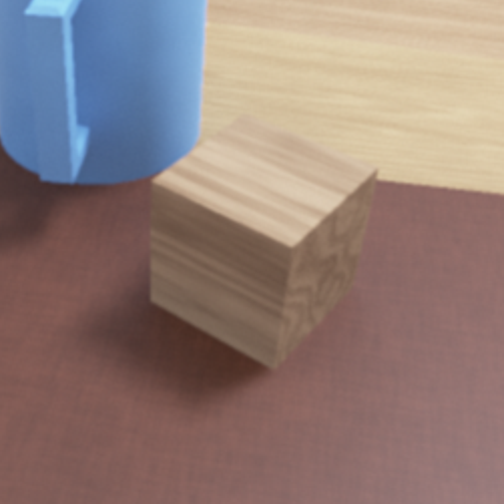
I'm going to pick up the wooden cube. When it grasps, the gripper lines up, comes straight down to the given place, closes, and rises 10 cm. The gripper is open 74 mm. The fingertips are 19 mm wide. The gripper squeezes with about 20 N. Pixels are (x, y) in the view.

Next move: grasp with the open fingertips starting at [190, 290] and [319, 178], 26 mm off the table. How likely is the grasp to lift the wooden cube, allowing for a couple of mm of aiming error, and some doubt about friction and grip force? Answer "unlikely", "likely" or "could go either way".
likely
